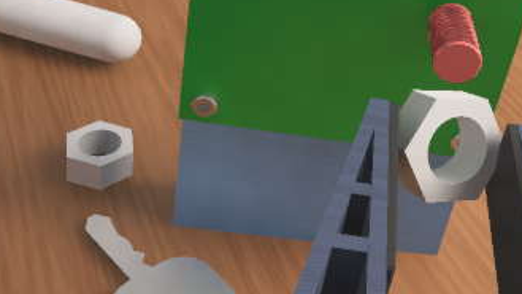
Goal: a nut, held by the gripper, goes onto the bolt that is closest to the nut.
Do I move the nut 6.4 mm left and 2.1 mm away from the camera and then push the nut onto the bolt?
Not yet. That move goes the wrong way. Swing the nut's rear end 27° left and 21° away from the camera, pivoting on its leading end. Shift the nut 6.4 mm right and 2.1 mm away from the camera. Then slide it straight on.
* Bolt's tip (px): (457, 63)
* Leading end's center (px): (432, 138)
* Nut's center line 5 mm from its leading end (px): (446, 145)
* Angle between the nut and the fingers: 35°
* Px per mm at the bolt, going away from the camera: 4.2
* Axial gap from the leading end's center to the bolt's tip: 23.7 mm
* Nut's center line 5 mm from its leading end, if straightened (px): (434, 158)
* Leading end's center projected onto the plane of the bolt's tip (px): (423, 59)
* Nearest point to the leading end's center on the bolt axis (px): (471, 142)
